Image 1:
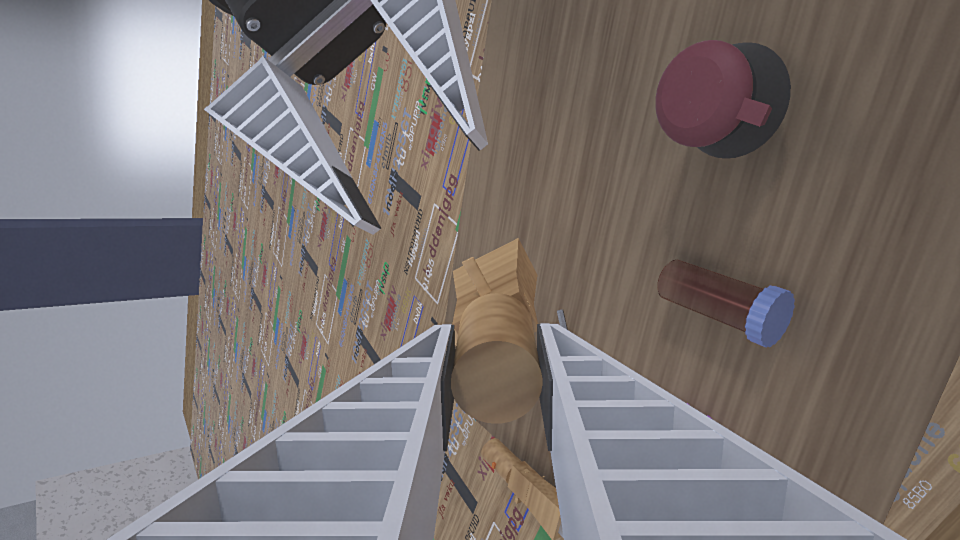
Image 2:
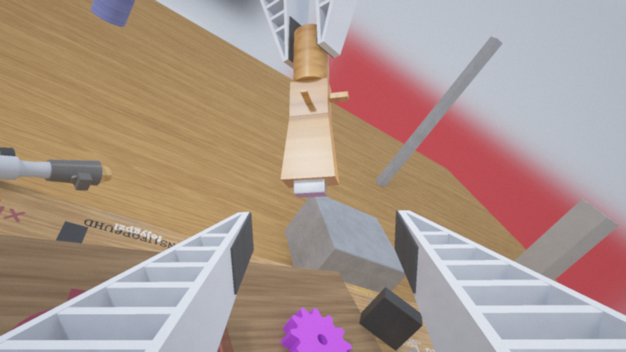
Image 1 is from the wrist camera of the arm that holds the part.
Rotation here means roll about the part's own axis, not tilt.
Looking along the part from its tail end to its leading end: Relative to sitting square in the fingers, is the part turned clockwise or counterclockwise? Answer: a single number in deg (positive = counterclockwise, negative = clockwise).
27
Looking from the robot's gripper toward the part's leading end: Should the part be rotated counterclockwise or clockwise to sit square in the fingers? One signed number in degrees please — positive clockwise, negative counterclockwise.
27
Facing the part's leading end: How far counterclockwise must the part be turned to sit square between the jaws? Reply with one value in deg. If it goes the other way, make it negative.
27
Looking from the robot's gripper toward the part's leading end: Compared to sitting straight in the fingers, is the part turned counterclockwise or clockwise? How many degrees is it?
Counterclockwise, 27 degrees
